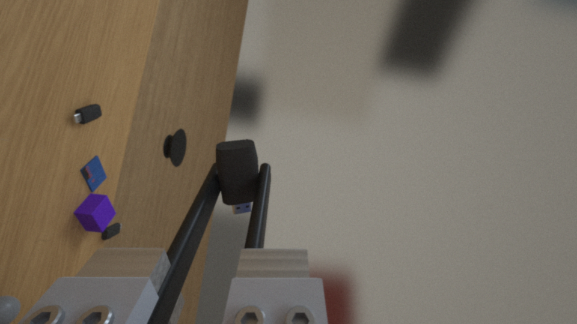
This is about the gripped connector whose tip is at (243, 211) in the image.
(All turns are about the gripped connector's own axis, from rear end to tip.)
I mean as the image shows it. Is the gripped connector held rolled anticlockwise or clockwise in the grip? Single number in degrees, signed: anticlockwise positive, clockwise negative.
+15.5
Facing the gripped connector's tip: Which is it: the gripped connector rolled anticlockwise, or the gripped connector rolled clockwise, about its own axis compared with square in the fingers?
clockwise
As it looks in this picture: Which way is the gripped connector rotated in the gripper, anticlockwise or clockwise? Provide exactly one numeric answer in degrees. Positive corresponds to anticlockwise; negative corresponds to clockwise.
+15.5
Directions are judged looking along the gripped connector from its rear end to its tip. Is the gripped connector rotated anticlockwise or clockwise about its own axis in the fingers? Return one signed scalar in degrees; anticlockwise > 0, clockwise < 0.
+15.5
